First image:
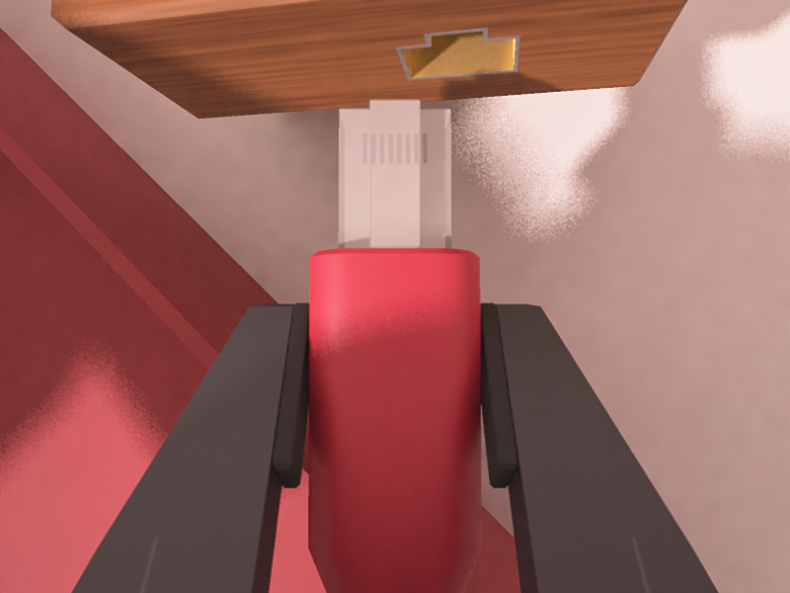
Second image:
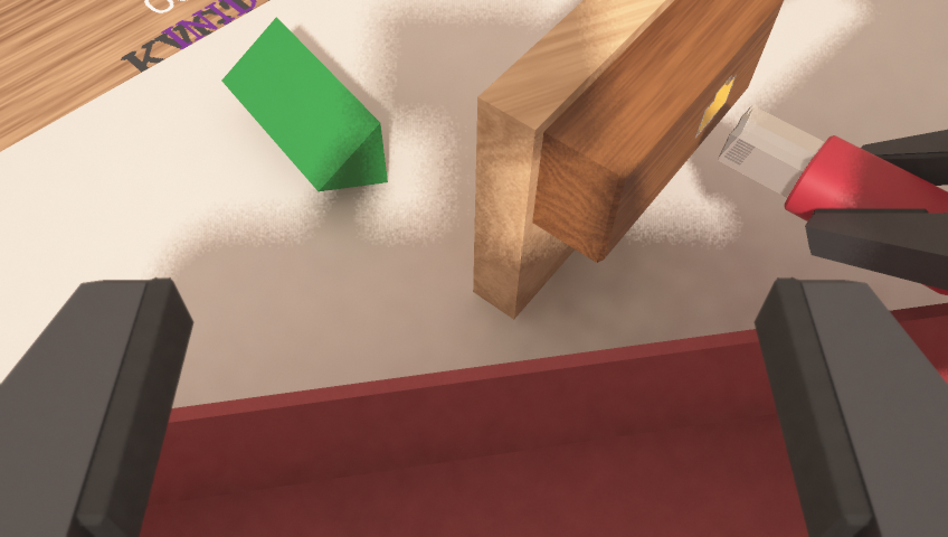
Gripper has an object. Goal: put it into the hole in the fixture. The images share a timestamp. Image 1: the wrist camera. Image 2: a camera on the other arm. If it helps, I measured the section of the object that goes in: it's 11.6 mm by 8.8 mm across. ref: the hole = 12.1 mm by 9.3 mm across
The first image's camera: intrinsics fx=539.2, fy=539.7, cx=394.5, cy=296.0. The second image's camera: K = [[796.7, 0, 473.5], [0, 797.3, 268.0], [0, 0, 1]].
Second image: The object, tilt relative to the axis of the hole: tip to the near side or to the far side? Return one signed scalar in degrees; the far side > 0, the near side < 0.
0.0
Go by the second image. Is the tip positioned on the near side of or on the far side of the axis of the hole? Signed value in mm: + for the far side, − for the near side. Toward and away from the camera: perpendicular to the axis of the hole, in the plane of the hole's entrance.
-6.9
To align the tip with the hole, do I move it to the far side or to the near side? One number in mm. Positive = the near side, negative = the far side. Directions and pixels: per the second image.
-6.9
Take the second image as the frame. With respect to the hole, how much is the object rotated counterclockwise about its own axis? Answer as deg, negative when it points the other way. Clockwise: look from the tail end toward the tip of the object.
-10.6
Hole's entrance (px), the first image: (459, 59)
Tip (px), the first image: (395, 118)
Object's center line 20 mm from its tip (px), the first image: (395, 300)
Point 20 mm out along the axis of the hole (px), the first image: (460, 235)
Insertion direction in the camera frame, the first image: [0.00, -1.00, 0.04]
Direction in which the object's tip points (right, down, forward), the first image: [0.00, -1.00, 0.04]
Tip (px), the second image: (735, 133)
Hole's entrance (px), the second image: (715, 106)
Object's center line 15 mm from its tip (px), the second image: (807, 170)
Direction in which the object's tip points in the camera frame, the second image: [-0.79, -0.52, 0.33]
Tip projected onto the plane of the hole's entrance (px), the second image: (702, 115)
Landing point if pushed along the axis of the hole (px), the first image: (395, 53)
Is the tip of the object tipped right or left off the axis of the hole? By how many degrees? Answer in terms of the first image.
0.0°
